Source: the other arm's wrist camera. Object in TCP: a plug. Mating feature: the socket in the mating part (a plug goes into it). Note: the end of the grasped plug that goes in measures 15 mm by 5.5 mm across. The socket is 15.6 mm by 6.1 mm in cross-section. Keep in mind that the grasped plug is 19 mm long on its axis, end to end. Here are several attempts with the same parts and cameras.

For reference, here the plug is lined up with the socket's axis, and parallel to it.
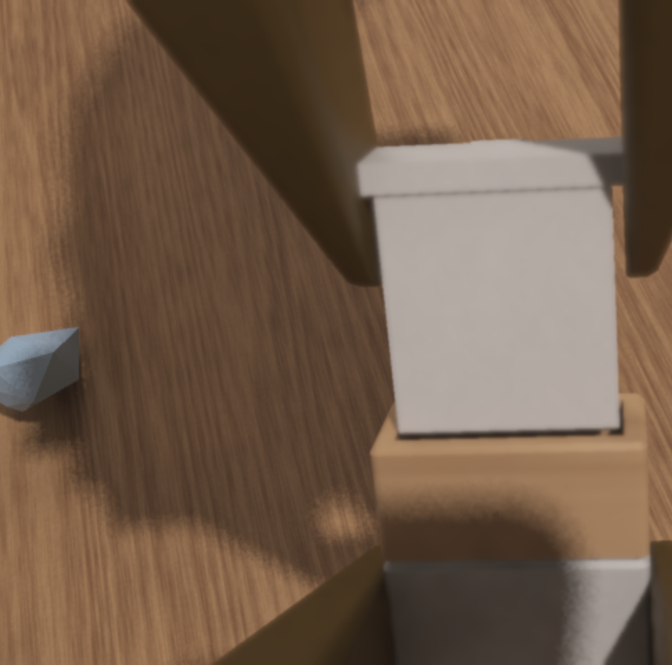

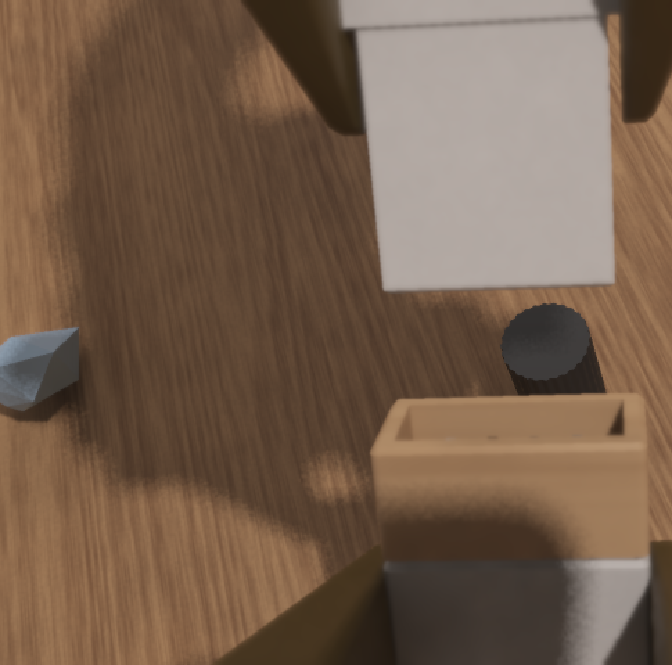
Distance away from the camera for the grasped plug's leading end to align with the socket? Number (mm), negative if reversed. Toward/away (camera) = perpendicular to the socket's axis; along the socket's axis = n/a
0
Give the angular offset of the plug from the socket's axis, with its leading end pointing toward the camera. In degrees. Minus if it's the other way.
0
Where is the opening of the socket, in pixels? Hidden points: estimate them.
[512, 419]
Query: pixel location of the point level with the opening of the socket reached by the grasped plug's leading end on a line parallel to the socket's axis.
[512, 419]
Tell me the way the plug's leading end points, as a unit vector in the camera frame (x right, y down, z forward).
[0.05, 0.94, 0.34]
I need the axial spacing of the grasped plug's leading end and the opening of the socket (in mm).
10 mm

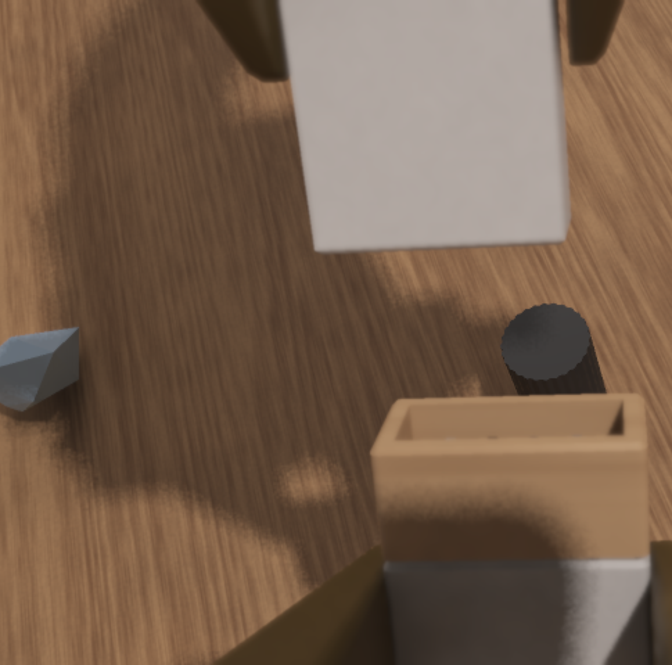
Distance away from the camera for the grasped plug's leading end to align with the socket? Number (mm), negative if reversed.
5
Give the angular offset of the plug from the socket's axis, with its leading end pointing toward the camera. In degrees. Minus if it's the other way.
0
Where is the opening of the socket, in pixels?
[512, 419]
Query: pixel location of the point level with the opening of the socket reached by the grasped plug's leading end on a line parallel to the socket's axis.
[464, 451]
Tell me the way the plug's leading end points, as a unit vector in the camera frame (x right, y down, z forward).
[0.07, 0.94, 0.34]
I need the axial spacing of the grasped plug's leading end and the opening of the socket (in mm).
14 mm

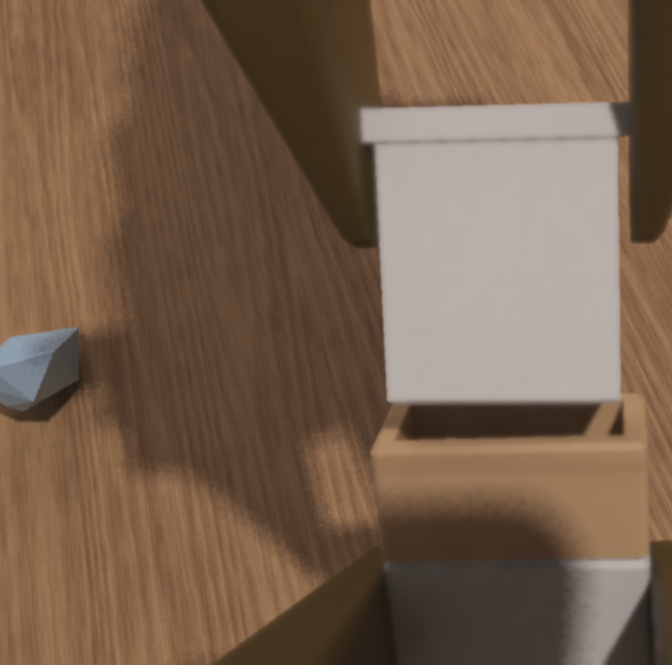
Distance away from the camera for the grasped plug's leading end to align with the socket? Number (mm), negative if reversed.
3
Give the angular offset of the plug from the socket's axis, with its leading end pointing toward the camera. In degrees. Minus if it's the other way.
9
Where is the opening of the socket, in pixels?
[512, 419]
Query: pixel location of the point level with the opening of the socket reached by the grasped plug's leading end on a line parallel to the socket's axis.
[510, 437]
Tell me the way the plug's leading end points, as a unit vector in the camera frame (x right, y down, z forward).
[0.02, 0.98, 0.18]
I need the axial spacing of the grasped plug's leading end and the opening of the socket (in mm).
3 mm

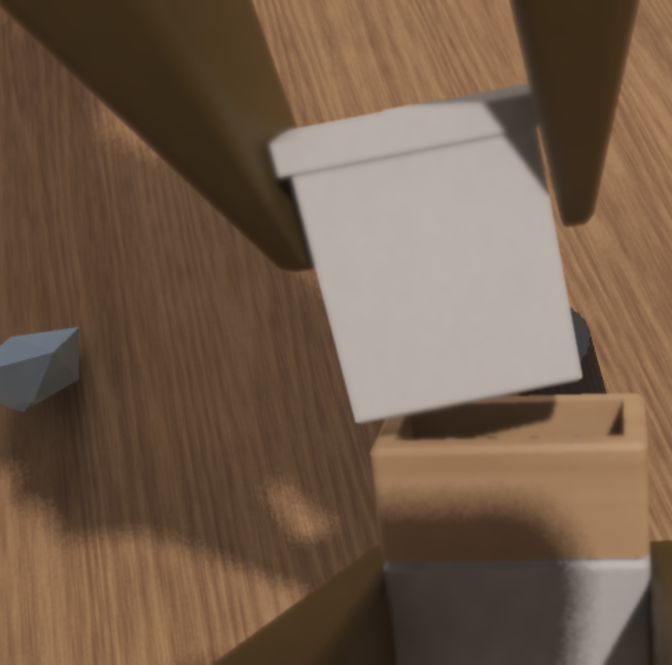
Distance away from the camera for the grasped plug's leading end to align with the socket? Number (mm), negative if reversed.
2
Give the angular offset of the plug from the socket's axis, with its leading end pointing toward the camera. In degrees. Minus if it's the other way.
1
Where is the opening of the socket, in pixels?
[512, 419]
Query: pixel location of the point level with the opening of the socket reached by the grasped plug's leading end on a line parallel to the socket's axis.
[473, 433]
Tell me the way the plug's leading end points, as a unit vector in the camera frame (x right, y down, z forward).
[0.18, 0.93, 0.32]
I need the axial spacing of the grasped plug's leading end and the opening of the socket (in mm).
3 mm

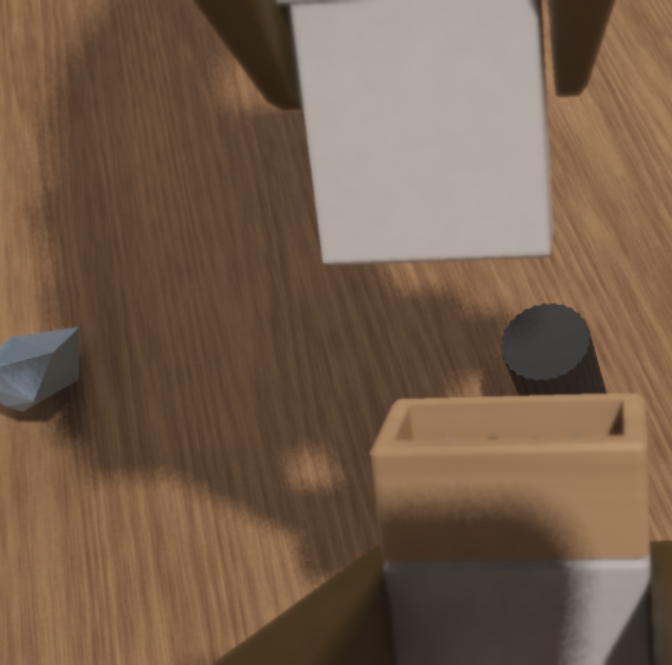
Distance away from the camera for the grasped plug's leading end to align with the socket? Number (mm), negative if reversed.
-2
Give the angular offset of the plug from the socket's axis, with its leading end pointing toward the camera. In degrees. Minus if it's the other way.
0
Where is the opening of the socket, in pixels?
[512, 419]
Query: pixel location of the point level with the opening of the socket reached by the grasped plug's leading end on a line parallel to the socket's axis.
[455, 412]
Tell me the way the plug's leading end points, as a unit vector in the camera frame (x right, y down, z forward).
[0.05, 0.94, 0.34]
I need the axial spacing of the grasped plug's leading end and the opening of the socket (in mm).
12 mm
